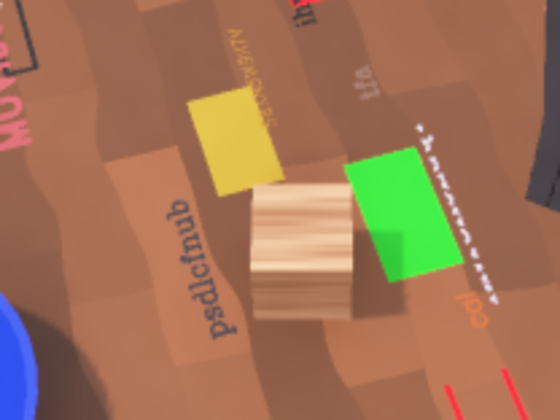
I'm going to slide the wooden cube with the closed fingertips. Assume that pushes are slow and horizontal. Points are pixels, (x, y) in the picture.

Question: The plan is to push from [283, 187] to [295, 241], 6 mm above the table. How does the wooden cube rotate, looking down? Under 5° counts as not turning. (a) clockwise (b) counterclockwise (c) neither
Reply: c
